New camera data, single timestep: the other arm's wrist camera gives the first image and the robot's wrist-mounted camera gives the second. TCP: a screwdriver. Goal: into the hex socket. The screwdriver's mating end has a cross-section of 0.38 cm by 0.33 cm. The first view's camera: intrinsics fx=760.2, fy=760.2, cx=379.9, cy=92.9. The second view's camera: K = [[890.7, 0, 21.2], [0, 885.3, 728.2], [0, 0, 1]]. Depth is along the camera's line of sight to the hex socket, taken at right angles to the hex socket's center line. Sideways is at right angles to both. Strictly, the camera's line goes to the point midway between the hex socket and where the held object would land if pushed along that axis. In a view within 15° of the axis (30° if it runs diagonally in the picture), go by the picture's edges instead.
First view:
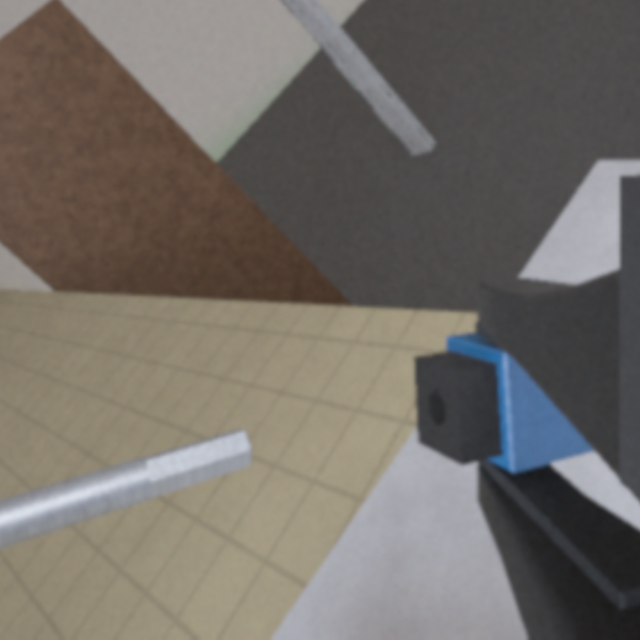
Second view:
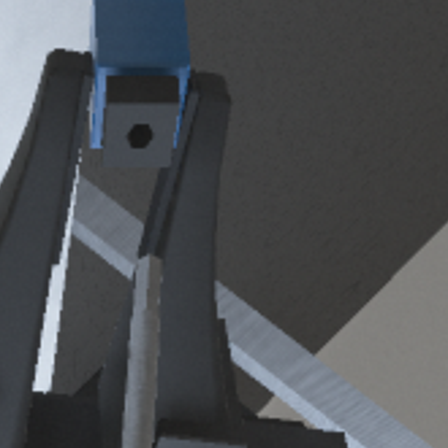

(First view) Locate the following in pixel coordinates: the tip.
(246, 446)

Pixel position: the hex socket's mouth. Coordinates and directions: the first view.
(436, 408)

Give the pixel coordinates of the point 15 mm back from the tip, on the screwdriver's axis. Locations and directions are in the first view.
(90, 495)

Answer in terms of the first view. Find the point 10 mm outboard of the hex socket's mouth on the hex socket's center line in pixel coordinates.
(360, 423)

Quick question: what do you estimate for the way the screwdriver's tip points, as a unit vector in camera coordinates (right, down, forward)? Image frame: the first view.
[0.87, -0.08, 0.49]

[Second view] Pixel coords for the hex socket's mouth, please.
(139, 136)

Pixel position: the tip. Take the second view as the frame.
(149, 264)

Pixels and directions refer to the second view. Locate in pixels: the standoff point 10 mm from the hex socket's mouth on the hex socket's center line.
(143, 186)

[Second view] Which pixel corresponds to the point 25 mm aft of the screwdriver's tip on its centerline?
(139, 413)

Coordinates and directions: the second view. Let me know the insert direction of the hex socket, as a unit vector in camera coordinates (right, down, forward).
[0.00, -0.94, 0.34]

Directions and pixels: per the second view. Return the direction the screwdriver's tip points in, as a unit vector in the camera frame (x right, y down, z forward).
[0.10, -0.94, 0.33]

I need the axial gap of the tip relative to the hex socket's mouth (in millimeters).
23.4 mm

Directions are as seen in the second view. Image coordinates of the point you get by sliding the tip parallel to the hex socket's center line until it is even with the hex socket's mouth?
(141, 142)

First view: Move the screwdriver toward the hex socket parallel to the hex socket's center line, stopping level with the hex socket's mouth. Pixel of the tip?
(440, 406)

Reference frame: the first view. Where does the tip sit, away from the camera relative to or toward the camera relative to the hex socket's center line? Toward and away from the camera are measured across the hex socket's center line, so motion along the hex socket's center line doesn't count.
Toward

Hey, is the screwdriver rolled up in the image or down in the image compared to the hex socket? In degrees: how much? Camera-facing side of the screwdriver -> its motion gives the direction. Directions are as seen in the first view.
Down, 23°

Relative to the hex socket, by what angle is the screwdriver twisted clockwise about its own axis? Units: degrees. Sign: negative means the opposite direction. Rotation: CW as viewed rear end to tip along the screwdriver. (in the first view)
23

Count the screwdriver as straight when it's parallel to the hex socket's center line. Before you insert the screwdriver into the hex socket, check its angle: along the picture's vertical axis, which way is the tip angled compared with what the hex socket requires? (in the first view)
Up

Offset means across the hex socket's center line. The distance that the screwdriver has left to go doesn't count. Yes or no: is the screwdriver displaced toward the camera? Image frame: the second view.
No

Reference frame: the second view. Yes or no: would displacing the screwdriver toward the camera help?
Yes
